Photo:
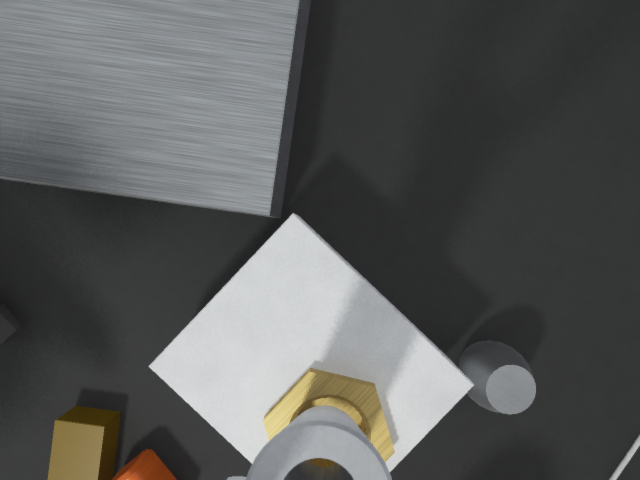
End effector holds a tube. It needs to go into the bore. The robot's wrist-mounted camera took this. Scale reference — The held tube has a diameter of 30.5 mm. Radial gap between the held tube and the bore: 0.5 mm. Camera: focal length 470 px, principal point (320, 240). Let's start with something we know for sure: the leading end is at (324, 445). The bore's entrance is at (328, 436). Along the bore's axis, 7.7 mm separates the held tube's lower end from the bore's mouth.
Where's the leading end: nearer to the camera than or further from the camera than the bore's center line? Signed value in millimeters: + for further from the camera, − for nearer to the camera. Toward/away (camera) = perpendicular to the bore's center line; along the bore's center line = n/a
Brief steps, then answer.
Leading end at (324, 445), bore at (328, 436)
Gap along the axis ≈ 7.7 mm
Pushed straight in, it lands at (324, 436)
Its miss has a component of 0.4 px further from the camera
Scale that way ≈ 2.35 px/mm
Offset = 0.4 / 2.35 = 0.2 mm
=> 0.2
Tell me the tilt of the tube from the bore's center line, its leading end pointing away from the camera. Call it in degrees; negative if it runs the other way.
19
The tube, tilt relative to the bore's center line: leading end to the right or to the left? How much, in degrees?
0 deg
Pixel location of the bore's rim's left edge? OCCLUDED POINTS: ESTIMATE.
(291, 436)
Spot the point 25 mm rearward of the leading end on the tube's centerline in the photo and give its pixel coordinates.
(323, 452)
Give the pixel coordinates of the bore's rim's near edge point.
(328, 399)
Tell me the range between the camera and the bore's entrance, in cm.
21.5 cm
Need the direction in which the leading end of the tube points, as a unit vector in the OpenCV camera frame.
[0.02, 0.30, 0.95]
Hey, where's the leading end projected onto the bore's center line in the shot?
(329, 444)
